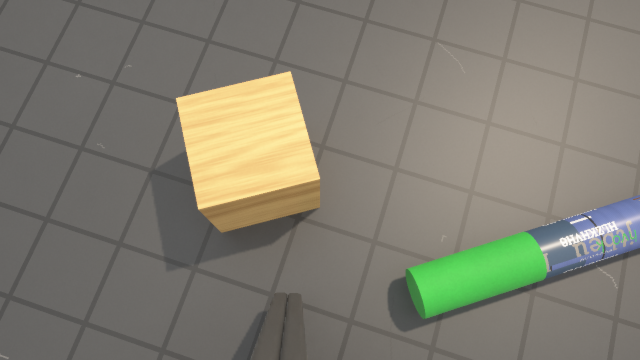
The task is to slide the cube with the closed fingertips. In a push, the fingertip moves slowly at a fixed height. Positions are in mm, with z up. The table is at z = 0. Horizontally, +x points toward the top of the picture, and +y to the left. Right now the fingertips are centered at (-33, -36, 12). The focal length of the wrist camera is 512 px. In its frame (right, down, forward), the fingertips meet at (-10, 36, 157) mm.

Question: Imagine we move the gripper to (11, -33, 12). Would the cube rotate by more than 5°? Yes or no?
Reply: Yes
